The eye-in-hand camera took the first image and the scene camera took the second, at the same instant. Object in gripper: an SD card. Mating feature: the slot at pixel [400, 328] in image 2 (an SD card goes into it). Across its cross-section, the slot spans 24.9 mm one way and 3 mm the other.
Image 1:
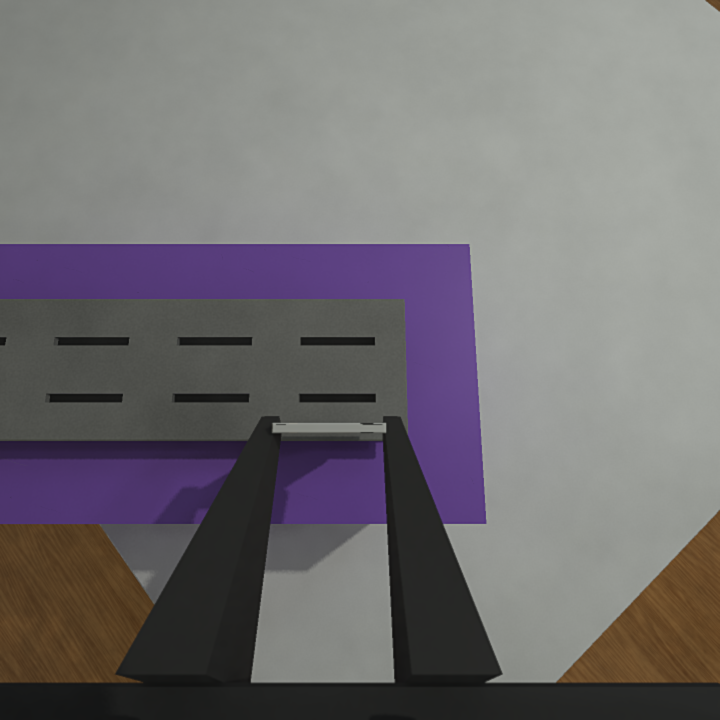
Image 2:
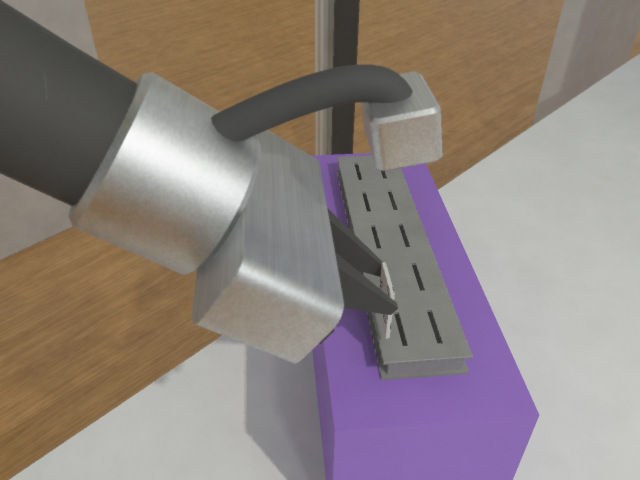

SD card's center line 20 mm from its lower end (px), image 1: x=332, y=428
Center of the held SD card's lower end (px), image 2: x=383, y=321
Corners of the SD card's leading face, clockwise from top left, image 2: x=377, y=306, x=381, y=305, x=389, y=338, x=385, y=338
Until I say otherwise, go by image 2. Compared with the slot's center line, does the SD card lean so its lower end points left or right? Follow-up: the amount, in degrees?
0°
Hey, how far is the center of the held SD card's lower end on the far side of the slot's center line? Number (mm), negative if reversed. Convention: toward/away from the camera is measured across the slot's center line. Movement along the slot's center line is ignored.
-2.9
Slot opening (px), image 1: x=337, y=398
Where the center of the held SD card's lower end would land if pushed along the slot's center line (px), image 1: x=337, y=429
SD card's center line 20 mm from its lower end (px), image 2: x=386, y=295
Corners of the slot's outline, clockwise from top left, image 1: x=298, y=393, x=375, y=393, x=375, y=402, x=298, y=402
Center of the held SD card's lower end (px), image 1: x=336, y=429
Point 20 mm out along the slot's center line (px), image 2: x=404, y=302
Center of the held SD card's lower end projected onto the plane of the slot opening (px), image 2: x=382, y=329
